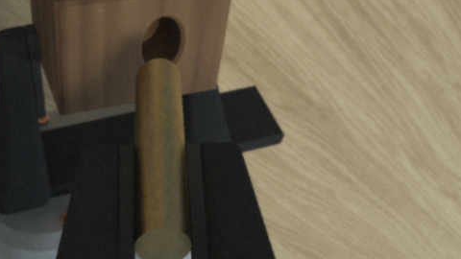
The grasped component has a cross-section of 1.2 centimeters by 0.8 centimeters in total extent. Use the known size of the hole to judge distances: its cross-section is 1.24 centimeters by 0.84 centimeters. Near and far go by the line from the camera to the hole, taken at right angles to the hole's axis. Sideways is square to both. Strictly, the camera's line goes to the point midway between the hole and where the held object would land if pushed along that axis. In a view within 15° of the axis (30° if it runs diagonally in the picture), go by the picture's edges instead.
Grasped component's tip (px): (157, 81)
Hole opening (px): (162, 46)
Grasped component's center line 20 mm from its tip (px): (160, 177)
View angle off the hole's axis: 39°
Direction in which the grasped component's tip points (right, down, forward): [0.05, -0.77, 0.63]
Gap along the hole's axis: 11.3 mm
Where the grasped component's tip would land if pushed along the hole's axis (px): (137, 49)
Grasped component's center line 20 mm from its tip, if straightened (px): (204, 155)
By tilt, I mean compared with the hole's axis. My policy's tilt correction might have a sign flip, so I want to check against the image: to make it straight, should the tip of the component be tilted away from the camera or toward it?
The tip should be tilted away from the camera.
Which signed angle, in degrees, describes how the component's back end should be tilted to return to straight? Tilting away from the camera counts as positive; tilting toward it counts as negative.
-2°
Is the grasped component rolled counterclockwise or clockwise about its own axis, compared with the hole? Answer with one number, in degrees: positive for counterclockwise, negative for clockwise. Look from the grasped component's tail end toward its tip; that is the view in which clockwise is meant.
+2
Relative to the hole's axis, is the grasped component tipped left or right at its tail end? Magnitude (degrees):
22° left
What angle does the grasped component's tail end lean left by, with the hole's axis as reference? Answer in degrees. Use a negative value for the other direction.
+22
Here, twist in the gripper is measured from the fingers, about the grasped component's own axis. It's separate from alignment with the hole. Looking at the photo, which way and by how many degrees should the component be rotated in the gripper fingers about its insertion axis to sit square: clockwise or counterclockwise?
counterclockwise, 5°
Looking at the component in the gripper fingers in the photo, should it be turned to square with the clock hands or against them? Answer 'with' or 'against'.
against
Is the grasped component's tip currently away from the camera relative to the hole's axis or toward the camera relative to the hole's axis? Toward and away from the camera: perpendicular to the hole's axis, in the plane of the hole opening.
Toward
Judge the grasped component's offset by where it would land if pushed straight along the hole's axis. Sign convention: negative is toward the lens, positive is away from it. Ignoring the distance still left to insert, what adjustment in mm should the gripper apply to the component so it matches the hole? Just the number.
2.9
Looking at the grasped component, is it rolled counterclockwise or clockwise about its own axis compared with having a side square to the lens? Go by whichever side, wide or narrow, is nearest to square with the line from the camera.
Clockwise
